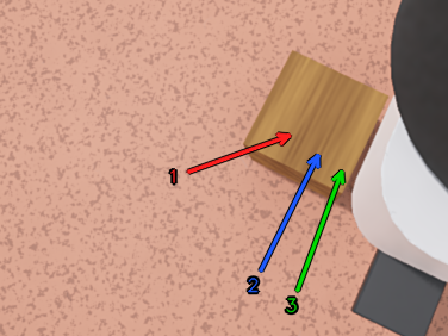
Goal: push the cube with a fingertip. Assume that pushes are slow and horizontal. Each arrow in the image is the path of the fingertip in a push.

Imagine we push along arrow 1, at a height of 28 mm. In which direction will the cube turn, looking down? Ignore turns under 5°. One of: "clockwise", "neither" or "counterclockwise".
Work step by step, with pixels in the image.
The push goes from (189, 171) to (288, 136).
In the image, it goes mostly right.
The center of mass is at (314, 130). Projected to the push's height, it's at (315, 126).
The push's line passes through the center of mass.
Pushing right, through the center of mass, slides it with almost no turn.
Answer: neither
